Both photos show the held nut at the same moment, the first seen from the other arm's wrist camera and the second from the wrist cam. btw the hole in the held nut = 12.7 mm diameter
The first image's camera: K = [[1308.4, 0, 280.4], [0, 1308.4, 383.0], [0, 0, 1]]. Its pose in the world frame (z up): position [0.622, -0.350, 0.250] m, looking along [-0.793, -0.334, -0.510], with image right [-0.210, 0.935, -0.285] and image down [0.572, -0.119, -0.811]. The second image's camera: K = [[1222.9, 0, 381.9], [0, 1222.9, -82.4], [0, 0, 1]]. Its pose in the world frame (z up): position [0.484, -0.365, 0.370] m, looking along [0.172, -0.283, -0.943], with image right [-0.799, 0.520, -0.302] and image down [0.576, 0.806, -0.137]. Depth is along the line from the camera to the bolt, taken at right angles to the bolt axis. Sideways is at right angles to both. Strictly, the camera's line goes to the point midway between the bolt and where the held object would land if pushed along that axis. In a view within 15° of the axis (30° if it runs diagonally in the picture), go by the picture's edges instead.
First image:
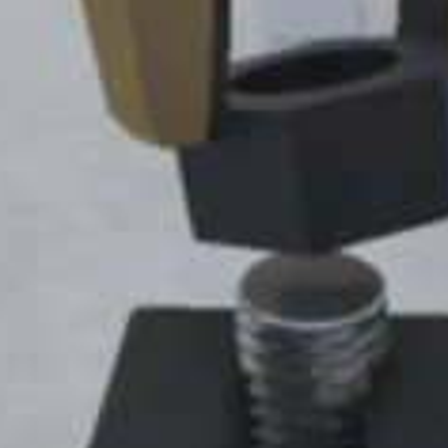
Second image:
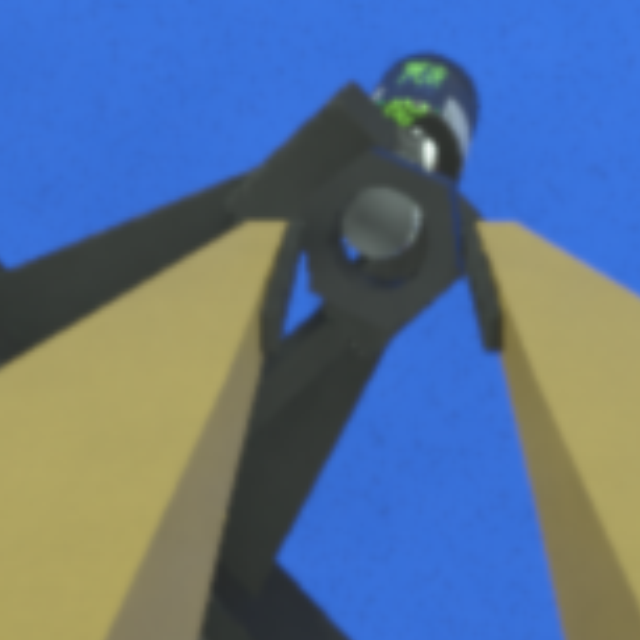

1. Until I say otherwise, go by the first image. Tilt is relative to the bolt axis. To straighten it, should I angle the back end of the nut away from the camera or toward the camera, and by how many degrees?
Toward the camera, 10 degrees
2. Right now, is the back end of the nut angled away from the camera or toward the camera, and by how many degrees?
Away from the camera, 10 degrees
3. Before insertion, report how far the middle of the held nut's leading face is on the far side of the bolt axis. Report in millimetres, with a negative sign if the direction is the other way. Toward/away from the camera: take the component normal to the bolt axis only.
2
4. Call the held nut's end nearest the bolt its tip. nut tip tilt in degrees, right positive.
9
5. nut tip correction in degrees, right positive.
-9
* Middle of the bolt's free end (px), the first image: [311, 284]
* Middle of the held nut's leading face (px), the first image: [334, 205]
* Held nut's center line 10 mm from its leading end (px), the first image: [313, 73]
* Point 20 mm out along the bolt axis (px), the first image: [311, 29]
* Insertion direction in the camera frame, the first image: [0.01, 0.81, 0.58]
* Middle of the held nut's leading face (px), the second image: [389, 230]
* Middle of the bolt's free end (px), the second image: [376, 217]
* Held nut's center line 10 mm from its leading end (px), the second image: [378, 239]
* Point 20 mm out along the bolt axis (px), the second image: [351, 272]
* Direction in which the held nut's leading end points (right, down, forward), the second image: [0.13, 0.14, 0.98]
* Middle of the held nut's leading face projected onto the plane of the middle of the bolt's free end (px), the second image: [394, 216]
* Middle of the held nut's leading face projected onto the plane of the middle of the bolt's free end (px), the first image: [333, 270]
